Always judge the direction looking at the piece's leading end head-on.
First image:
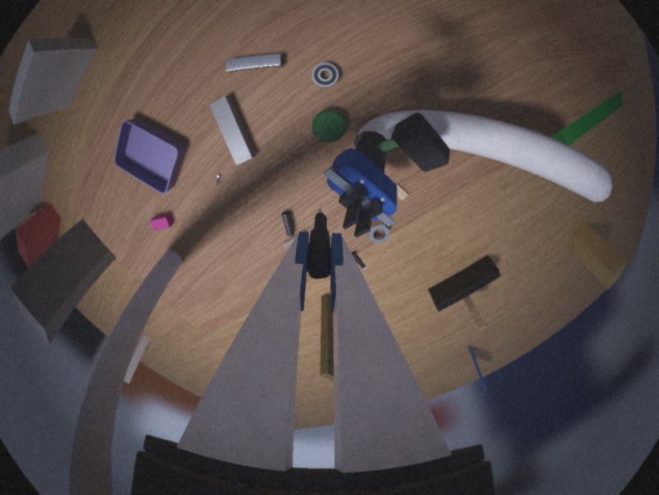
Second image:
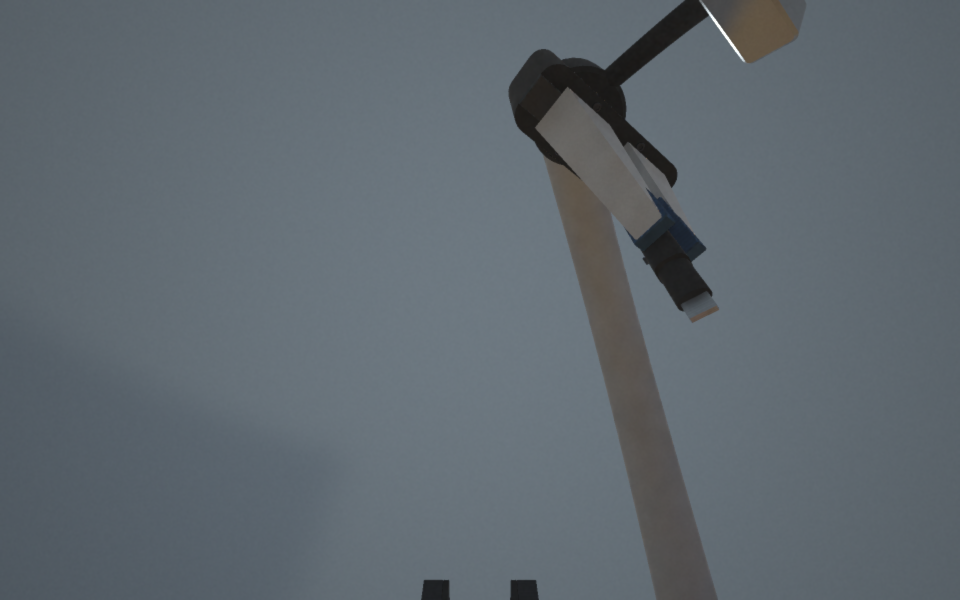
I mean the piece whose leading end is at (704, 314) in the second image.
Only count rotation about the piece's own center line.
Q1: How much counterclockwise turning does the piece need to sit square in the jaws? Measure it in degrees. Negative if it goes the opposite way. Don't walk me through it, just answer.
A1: 15.2
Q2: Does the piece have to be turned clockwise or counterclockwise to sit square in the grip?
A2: Counterclockwise
